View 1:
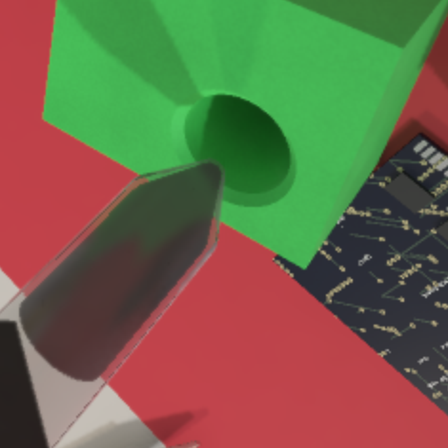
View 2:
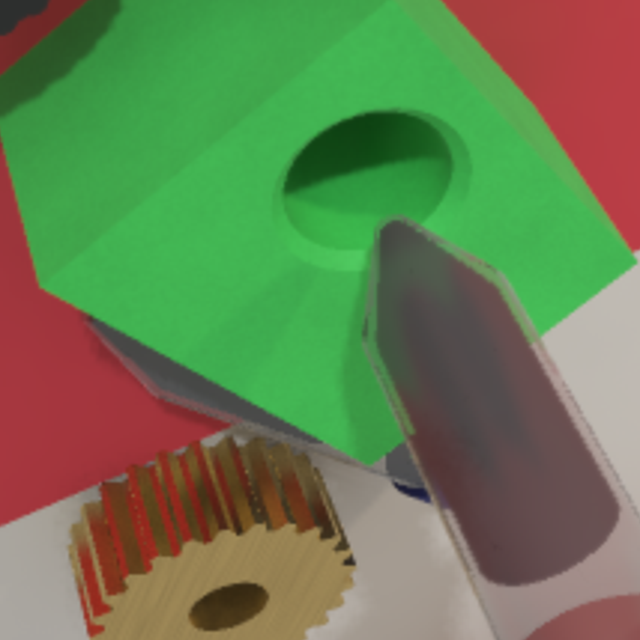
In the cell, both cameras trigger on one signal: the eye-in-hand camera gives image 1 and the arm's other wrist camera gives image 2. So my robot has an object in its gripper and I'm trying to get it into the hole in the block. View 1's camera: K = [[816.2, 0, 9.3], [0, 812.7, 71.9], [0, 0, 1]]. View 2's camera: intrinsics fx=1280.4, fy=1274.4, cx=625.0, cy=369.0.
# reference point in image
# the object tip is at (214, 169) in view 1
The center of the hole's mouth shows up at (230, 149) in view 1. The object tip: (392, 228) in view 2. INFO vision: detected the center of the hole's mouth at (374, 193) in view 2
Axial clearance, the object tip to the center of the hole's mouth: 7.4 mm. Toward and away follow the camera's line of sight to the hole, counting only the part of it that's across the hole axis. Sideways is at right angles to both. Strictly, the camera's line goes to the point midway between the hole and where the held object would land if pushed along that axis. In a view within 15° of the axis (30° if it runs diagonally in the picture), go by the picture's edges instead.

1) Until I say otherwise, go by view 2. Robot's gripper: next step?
It's lined up and straight, so push it straight in.
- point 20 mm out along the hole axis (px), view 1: (180, 203)
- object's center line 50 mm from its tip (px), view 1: (62, 335)
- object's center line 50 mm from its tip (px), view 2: (547, 532)
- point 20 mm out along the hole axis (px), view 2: (427, 296)
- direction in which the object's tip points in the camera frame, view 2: [-0.43, -0.70, 0.57]
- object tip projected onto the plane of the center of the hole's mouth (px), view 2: (373, 192)
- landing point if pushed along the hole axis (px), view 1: (231, 150)
